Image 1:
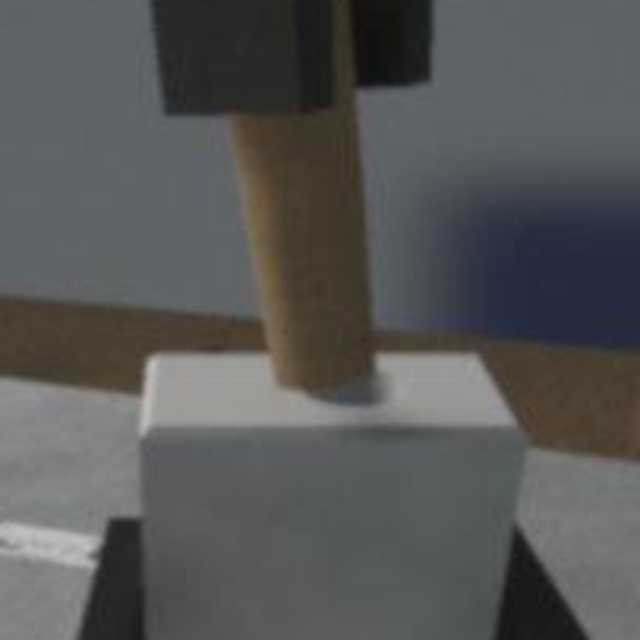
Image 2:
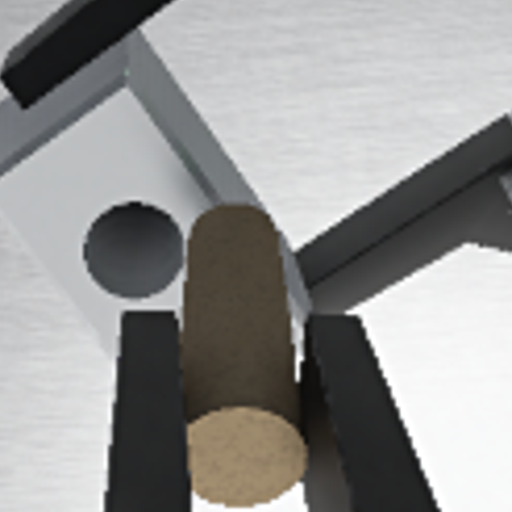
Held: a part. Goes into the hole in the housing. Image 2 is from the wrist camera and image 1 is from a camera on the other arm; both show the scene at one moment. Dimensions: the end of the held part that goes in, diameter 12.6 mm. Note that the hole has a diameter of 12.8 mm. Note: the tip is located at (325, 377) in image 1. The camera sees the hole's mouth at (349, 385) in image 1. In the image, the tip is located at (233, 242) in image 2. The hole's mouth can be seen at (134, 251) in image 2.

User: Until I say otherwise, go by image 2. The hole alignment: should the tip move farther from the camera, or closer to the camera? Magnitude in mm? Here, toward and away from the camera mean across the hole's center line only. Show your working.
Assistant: Image 2: tip at (233, 242), hole at (134, 251)
Image 1: tip at (325, 377), hole at (349, 385)
Let g be the gap along the axis, d the offset away from image 2's camera, and s the offset to the right in image 2
s ≈ 12.2 mm
In image 2 it looks -0.5 mm out along the axis: 0.33 g + 0.94 d - 0.1 s = -0.5
In image 1 it looks 0.8 mm out along the axis: 0.93 g + 0.12 d - 0.36 s = 0.8
Solving: g = 5.7 mm, d = -1.3 mm
So: 1.3 mm farther
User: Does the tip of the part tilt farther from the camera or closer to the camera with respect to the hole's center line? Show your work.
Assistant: If it were straight, the part would be seen about 20° from end-on
It's seen about 33° from end-on
Its rear end leans 33 - 20 = 13° farther from the camera, so its tip points closer to the camera
So: Closer
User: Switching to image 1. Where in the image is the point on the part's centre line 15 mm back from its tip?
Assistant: (307, 235)
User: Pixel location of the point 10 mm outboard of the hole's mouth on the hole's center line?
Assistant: (356, 304)
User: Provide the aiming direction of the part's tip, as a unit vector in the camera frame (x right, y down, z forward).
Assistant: [0.17, 0.92, 0.36]
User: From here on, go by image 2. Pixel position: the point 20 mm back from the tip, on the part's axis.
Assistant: (236, 343)
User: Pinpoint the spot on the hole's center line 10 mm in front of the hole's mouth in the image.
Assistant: (135, 279)
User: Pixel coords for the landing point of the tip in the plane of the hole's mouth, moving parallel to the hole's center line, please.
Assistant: (229, 226)
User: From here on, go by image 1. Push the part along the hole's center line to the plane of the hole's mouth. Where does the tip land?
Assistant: (322, 425)
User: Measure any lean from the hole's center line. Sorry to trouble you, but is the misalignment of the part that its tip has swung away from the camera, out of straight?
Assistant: No
